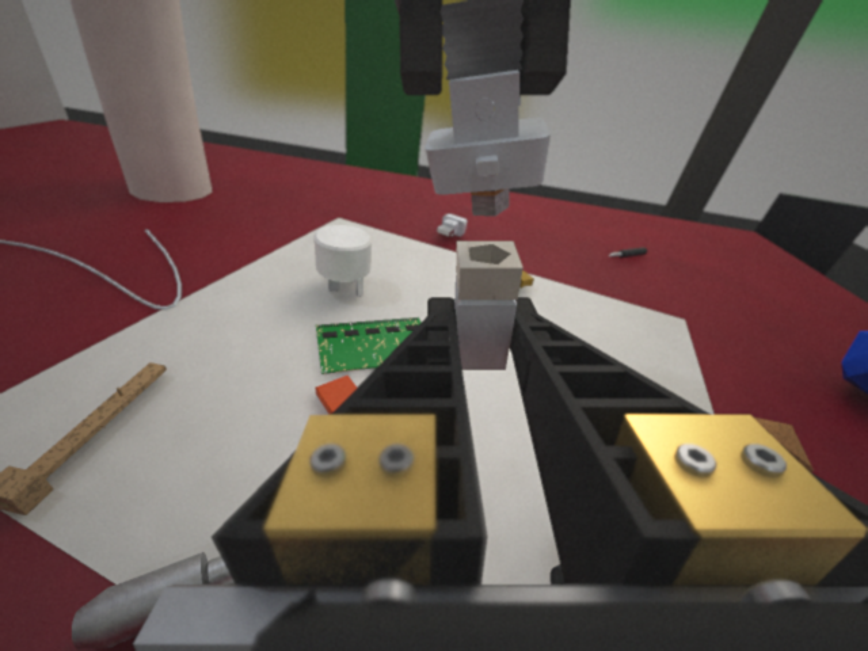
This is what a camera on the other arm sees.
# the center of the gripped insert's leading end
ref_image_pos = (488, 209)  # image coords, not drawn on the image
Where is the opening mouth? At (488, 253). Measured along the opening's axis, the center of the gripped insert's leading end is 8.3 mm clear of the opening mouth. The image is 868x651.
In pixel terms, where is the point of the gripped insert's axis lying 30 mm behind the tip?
(482, 59)
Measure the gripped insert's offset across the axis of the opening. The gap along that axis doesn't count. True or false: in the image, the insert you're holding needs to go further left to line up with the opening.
False
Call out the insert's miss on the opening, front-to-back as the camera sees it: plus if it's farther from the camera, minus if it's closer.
+7 mm
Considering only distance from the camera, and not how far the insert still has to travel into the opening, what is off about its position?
It is too far from the camera
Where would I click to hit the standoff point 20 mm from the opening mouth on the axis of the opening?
(496, 167)
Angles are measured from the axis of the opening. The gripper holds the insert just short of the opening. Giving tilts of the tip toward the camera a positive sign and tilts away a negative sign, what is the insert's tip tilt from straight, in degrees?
-3°
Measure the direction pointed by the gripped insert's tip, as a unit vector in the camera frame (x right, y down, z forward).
[0.13, 0.76, 0.63]
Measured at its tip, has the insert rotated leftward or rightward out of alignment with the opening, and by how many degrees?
Rightward, 7°
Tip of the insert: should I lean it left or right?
Left.
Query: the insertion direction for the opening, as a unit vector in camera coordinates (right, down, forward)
[0.00, 0.78, 0.62]
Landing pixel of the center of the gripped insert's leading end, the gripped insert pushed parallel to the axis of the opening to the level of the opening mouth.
(485, 241)
